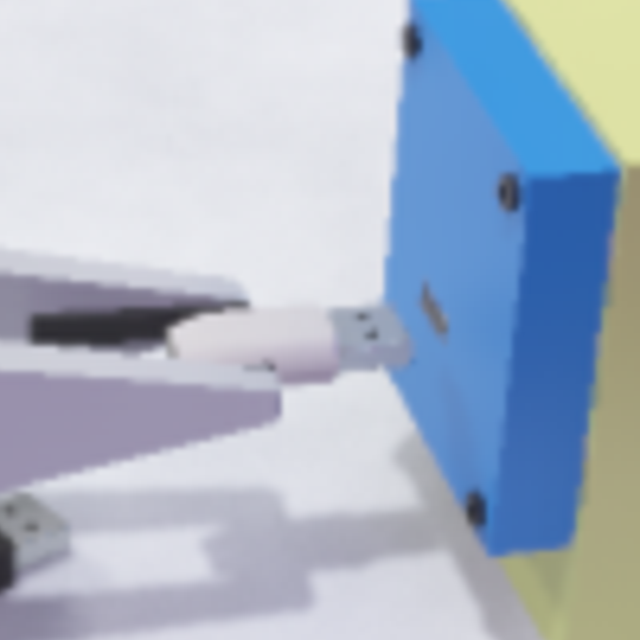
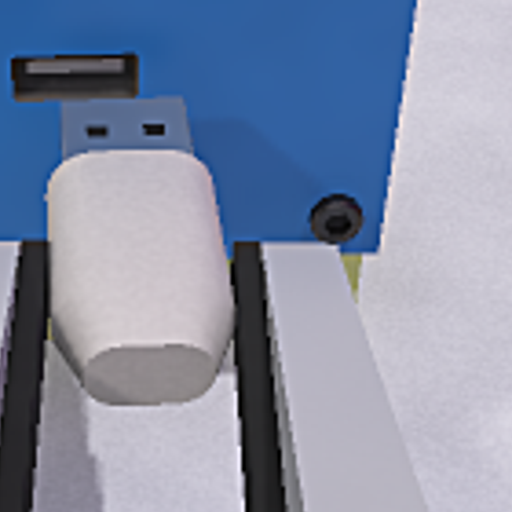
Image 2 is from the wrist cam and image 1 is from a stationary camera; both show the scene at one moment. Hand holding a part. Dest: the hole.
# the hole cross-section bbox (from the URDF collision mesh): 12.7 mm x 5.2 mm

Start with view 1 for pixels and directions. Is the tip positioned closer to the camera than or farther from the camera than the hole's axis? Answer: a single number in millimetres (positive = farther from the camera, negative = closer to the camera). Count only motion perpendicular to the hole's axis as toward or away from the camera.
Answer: -3.3

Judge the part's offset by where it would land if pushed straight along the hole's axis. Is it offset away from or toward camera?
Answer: Toward
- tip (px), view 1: (401, 333)
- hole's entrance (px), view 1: (433, 312)
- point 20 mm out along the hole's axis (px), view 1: (311, 325)
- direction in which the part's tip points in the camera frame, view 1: [0.94, -0.12, 0.31]
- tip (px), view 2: (122, 117)
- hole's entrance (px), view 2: (75, 78)
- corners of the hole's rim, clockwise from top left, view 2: (10, 56), (139, 53), (138, 98), (13, 102)
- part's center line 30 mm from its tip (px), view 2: (143, 320)
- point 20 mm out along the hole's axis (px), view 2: (82, 195)
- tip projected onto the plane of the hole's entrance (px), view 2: (118, 81)
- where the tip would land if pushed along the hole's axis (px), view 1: (441, 329)
